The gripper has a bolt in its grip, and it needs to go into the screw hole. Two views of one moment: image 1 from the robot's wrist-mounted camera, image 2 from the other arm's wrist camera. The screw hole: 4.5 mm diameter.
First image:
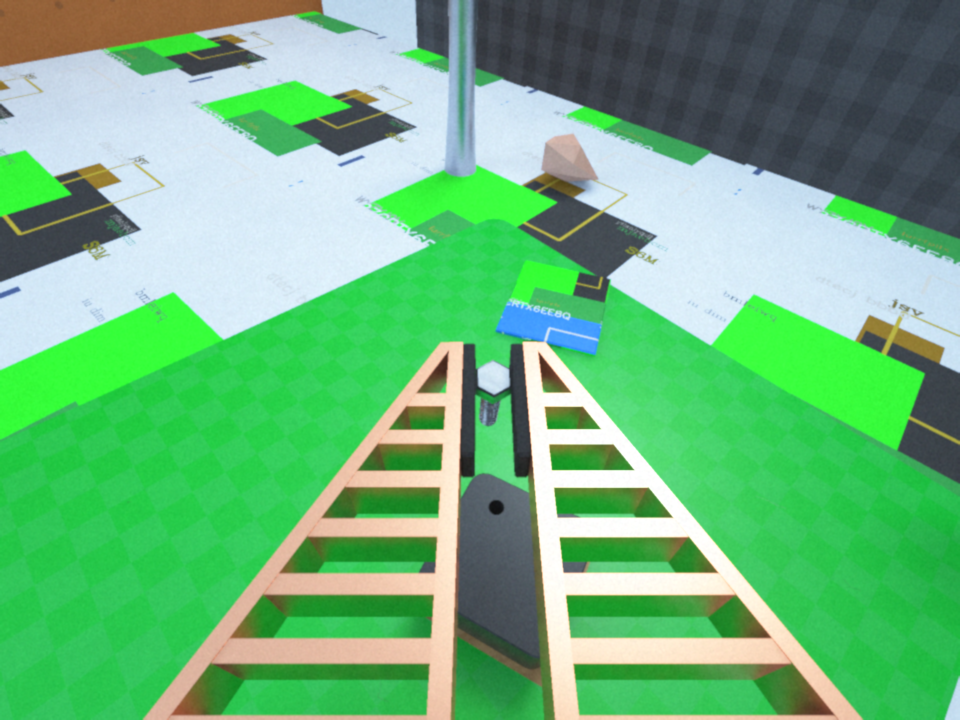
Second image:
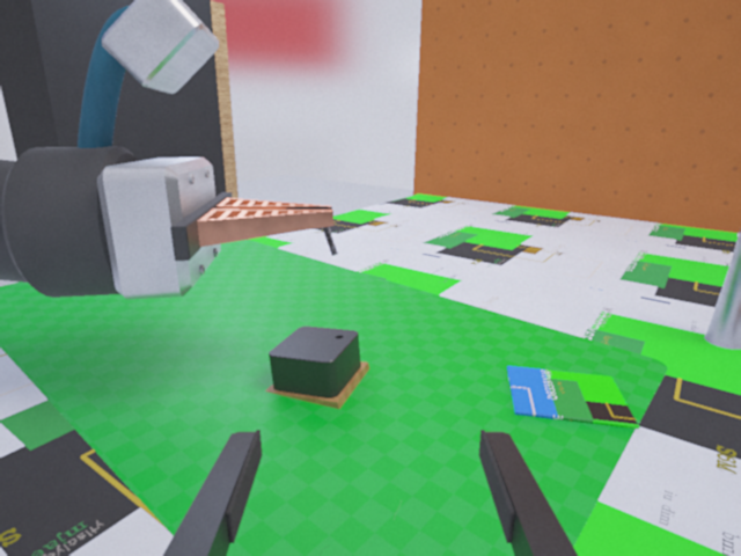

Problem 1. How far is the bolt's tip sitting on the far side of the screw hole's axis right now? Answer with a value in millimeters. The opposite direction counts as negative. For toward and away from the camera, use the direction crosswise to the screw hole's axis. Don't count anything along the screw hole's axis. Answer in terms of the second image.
+3

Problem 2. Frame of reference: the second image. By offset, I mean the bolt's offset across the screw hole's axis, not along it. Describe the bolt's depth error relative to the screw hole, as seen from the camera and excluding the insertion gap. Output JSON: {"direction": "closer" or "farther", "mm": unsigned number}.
{"direction": "farther", "mm": 3}

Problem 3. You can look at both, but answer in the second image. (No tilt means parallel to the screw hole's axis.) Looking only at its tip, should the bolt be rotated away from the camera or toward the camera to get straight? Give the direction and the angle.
Toward the camera, 2°

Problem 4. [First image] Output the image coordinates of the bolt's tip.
(488, 417)

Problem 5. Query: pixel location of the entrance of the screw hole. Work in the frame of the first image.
(496, 507)

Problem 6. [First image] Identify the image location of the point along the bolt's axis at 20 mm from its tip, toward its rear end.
(492, 383)

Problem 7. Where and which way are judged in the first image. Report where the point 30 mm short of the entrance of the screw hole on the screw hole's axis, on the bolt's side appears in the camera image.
(500, 458)

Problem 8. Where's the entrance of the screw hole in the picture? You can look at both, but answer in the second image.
(339, 337)

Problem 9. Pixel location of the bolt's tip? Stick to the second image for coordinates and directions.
(335, 254)

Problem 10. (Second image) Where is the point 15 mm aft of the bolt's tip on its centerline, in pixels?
(325, 227)

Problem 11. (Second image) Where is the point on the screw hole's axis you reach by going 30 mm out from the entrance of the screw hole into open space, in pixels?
(334, 284)

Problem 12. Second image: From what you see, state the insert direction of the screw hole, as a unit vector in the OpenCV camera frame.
[0.07, 0.95, 0.30]

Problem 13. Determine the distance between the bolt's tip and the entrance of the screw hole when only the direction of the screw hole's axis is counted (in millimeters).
45 mm

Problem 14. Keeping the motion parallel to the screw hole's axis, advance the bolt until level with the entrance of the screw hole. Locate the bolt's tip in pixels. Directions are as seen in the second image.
(342, 334)

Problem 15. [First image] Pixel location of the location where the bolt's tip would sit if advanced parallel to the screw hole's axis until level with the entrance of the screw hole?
(485, 500)

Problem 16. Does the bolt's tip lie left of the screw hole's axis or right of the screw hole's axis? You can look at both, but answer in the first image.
Left

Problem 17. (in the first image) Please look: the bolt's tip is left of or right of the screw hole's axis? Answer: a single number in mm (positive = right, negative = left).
-3
